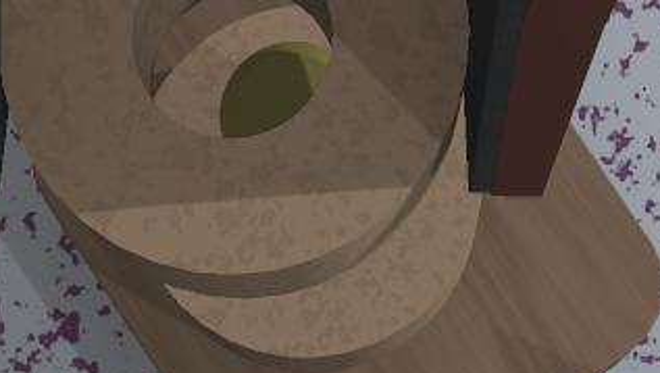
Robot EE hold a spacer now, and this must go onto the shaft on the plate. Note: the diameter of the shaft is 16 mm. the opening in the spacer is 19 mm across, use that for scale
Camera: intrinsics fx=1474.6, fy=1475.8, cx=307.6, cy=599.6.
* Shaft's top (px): (291, 108)
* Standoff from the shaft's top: 0.7 cm
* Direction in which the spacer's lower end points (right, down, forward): [0.05, -0.02, 1.00]
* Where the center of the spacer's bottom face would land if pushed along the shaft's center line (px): (251, 104)
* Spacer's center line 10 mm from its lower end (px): (235, 47)

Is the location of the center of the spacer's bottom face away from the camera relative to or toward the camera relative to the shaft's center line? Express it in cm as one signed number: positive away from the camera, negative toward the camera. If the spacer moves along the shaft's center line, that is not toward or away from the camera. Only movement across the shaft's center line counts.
0.2

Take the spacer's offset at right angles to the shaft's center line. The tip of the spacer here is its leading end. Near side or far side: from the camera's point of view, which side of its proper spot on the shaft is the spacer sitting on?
Far side
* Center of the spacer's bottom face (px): (244, 81)
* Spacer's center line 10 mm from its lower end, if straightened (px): (234, 46)
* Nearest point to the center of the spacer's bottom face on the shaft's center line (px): (286, 86)
